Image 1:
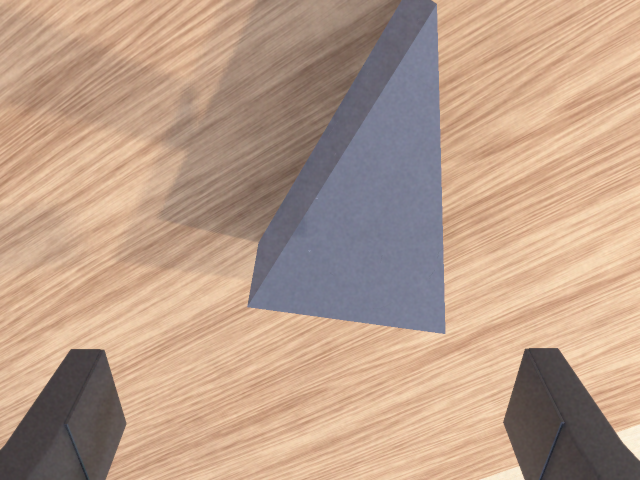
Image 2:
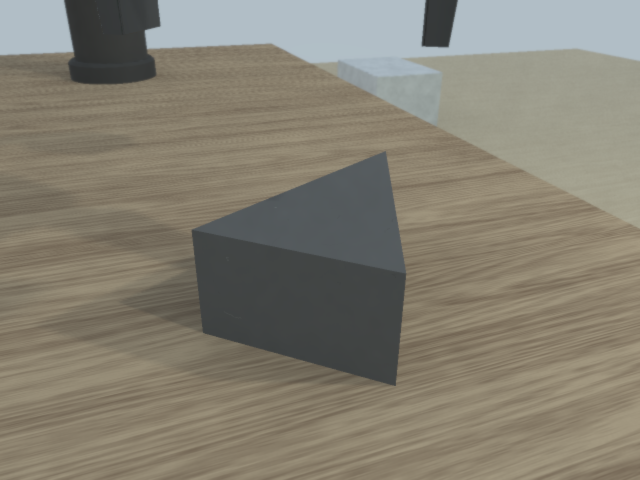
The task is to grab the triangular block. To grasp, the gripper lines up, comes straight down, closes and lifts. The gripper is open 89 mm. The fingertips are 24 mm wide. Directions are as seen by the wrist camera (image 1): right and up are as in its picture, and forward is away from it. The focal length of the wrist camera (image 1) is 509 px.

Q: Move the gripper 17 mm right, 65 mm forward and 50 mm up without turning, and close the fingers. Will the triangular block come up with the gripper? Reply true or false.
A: true

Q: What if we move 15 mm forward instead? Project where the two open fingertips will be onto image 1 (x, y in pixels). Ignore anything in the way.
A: [139, 371] and [491, 370]
